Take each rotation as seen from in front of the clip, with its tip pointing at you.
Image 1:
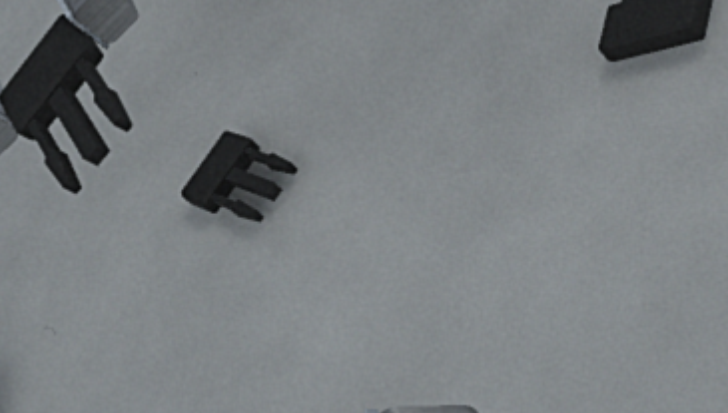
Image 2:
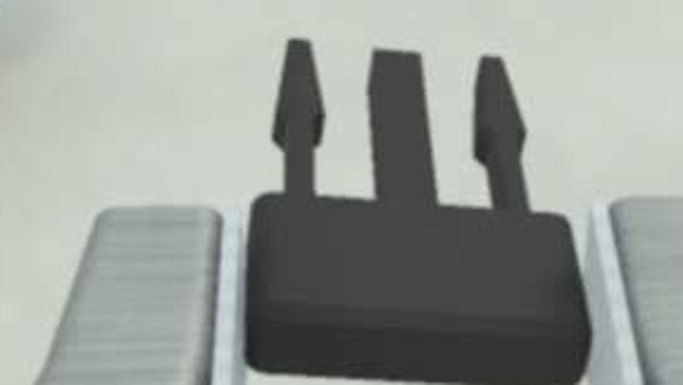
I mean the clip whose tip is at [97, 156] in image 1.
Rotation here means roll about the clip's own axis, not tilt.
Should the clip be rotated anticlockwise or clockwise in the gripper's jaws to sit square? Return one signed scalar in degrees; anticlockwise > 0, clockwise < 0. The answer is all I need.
-8
